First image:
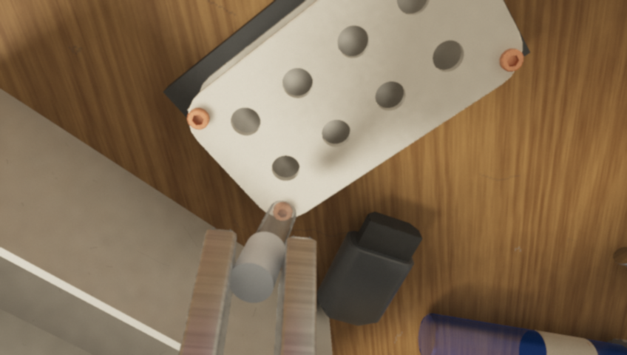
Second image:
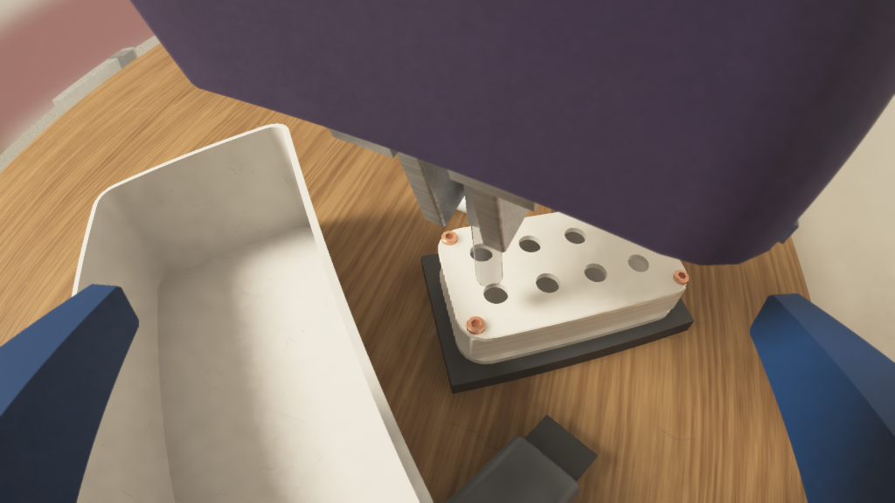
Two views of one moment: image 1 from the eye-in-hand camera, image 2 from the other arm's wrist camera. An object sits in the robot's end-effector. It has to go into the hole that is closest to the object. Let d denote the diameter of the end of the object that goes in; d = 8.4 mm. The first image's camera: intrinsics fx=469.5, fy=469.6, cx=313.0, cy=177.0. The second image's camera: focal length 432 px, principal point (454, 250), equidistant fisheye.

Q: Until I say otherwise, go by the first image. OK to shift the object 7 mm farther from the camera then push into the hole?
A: No. That move goes the wrong way. Tilt the object's tail end 9 deg right and 7 deg farther from the camera, pivoting on its leading end. Shift the object 7 mm closer to the camera. Then push it straight in.
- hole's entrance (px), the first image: (285, 168)
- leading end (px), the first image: (282, 212)
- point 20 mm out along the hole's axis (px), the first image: (284, 199)
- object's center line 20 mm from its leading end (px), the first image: (268, 244)
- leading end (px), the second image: (489, 279)
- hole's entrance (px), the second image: (496, 293)
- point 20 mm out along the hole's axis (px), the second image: (500, 255)
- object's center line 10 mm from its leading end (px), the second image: (487, 254)
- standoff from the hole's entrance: 16 mm
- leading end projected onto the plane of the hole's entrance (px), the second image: (487, 307)
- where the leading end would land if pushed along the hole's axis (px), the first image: (283, 187)
